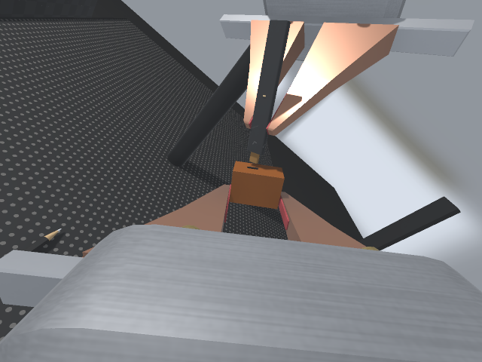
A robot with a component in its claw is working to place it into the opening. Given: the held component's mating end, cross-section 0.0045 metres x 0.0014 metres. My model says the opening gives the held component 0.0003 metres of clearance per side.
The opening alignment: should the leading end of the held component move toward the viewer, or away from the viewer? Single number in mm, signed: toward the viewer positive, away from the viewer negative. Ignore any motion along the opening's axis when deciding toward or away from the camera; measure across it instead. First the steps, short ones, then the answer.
Tip at (253, 162), opening at (252, 168)
Gap along the axis ≈ 1.9 mm
Pushed straight in, it lands at (253, 166)
Its miss has a component of 1.9 px away from the viewer
Scale that way ≈ 0.8 px/mm
Offset = 1.9 / 0.8 = 2.4 mm
Answer: 2.4

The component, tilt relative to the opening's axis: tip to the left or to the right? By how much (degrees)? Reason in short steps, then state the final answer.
Tip at (253, 162)
50 mm back along its center line: (277, 33)
If it were straight, that would be at (274, 33)
The difference has a component of 3.7 px to the right
At about 2.77 px/mm, that's 3.7 / 2.77 = 1.3 mm
Its back end leans asin(1.3 / 50) = 1° that way, so its tip points to the left
Answer: Left, 1 degree
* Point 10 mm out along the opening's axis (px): (256, 147)
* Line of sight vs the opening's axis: 68 degrees
